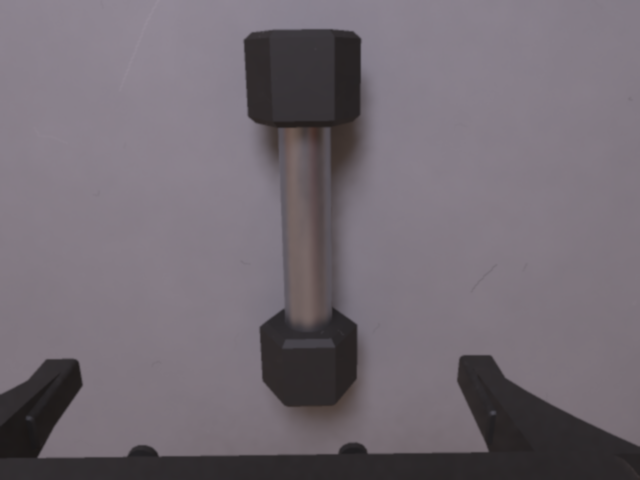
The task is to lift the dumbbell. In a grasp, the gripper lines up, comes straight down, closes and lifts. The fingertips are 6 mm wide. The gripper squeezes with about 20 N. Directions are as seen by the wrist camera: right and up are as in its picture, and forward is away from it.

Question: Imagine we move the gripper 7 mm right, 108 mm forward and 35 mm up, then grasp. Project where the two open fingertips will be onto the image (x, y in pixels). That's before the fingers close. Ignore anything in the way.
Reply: (202, 238) and (411, 237)

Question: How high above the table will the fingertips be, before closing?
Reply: 34 mm

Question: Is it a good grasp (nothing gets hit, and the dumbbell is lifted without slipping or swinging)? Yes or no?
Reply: No

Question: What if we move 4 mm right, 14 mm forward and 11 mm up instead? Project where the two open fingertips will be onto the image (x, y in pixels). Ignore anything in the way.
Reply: (118, 322) and (459, 319)

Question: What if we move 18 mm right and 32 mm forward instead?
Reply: (183, 347) and (486, 344)

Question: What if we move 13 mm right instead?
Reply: (132, 372) and (507, 368)

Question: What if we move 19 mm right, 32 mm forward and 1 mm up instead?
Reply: (186, 343) and (490, 340)

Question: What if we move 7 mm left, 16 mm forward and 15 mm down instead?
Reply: (81, 410) and (418, 406)

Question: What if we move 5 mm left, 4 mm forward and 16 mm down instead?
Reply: (67, 428) and (433, 423)

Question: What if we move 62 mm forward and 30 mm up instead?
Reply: (156, 250) and (414, 248)
